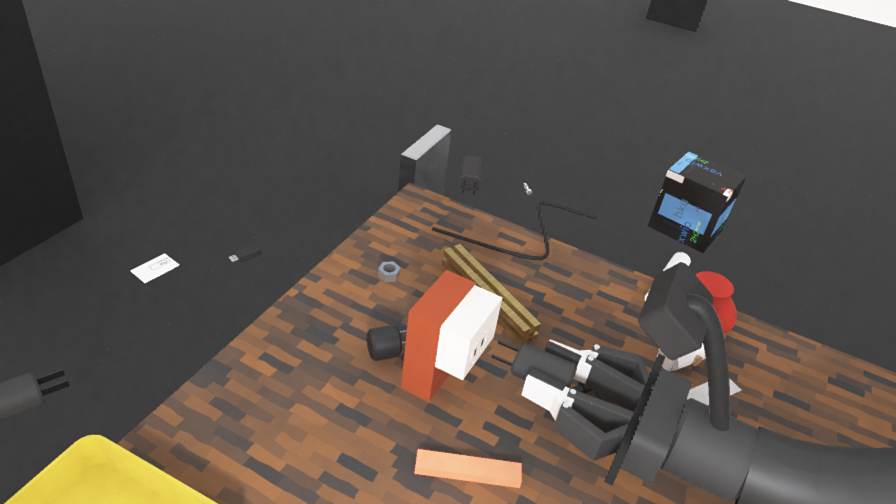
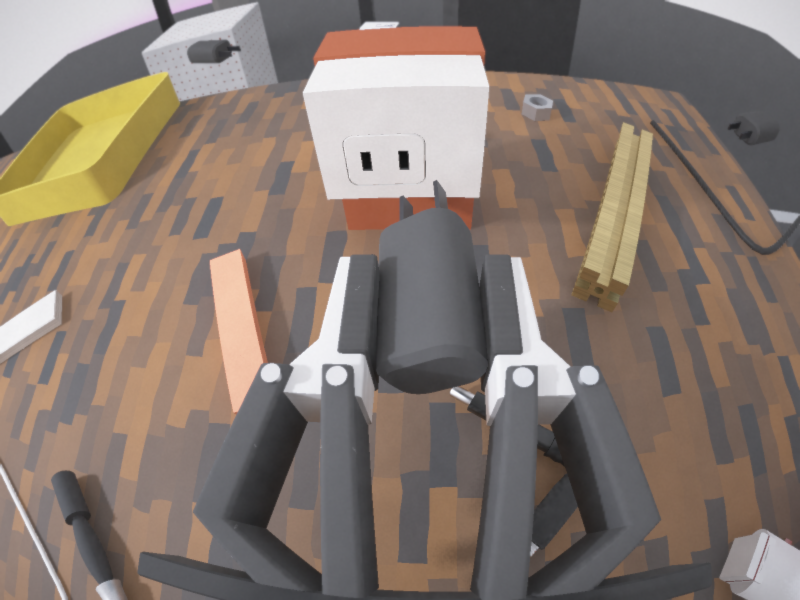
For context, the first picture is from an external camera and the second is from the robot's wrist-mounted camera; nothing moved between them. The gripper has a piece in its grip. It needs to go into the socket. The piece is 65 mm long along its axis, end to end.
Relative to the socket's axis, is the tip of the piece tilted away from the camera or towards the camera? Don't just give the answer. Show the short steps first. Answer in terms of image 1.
If it were straight, the piece would be seen about 79° from end-on
It's seen about 81° from end-on
Its back end leans 81 - 79 = 2° away from the camera, so its tip points towards the camera
Answer: Towards
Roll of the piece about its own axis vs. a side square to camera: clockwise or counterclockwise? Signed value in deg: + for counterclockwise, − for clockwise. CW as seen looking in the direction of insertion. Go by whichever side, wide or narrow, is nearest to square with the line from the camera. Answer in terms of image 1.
-14
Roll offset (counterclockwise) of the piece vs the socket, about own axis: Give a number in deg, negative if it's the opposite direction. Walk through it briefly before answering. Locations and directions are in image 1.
Across its tip, its midline runs from (491, 356) to (498, 340)
Matched to the socket, that would run from (491, 354) to (498, 343)
So it's rolled about 29° counterclockwise
Answer: 29
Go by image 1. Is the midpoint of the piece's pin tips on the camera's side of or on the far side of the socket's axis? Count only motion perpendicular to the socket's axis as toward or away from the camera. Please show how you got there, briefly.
Image 1: tip at (494, 348), socket at (478, 347)
Image 2: tip at (422, 193), socket at (385, 160)
Let g be the gap along the axis, d the offset away from image 1's camera, and s the offset downward in image 1
s ≈ -4.5 mm
In image 1 it looks 12.1 mm out along the axis: 0.98 g + 0.22 d = 12.1
In image 2 it looks 13.6 mm across the axis (right is positive): 0.79 d - 0.61 s = 13.6
Solving: g = 9.3 mm, d = 13.7 mm
Answer: Far side
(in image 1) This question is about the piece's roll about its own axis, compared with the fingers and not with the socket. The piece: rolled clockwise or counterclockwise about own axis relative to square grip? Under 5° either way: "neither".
Counterclockwise
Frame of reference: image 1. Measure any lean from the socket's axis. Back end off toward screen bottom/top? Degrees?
Toward screen top, 2°
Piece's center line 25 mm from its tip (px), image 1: (523, 360)
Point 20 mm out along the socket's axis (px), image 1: (501, 358)
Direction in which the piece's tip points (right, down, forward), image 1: [-0.89, -0.35, 0.28]
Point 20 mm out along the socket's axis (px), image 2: (380, 200)
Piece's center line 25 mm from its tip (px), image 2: (426, 250)
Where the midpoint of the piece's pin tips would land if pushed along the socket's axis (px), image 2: (422, 176)
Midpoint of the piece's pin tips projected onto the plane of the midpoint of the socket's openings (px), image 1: (484, 343)
